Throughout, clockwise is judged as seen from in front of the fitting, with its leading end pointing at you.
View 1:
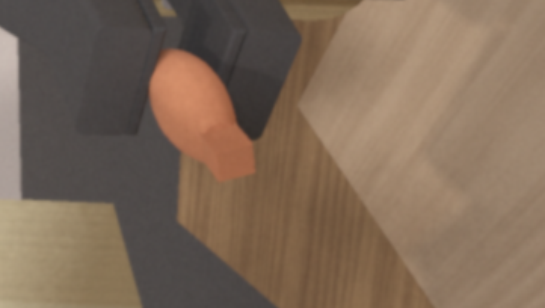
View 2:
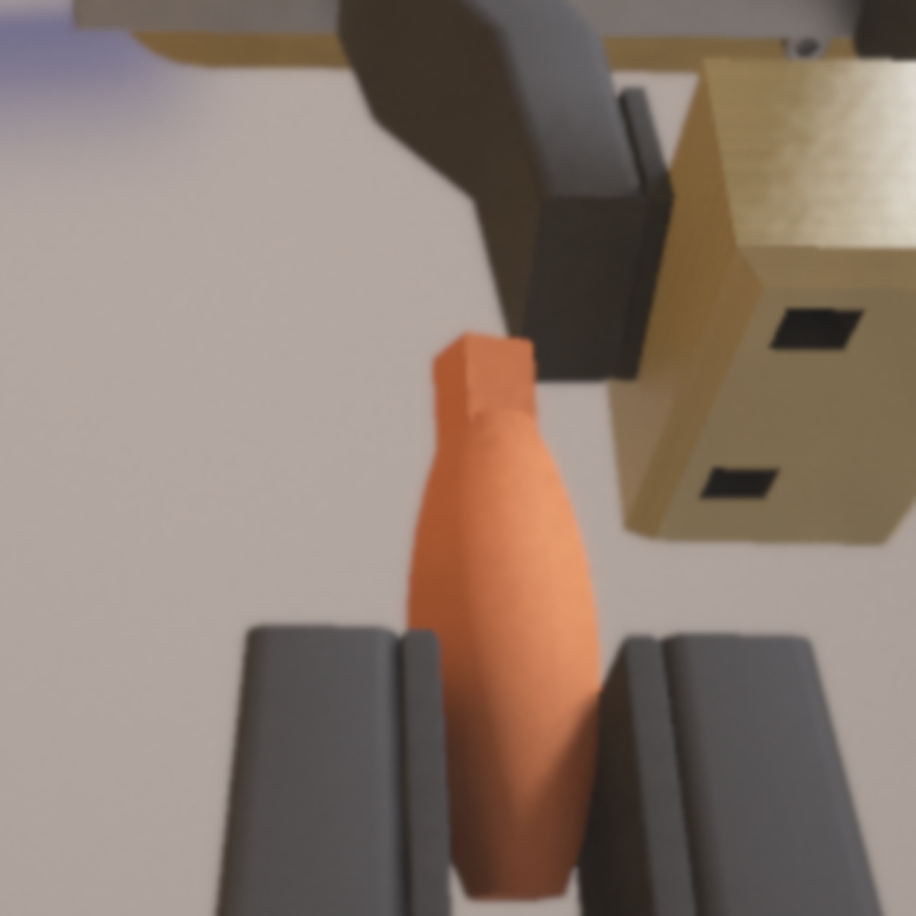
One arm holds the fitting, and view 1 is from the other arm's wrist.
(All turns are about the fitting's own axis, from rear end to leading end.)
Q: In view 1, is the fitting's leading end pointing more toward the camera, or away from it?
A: Toward
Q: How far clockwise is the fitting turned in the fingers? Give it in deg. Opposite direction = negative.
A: -20
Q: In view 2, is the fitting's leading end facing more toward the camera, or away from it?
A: Away
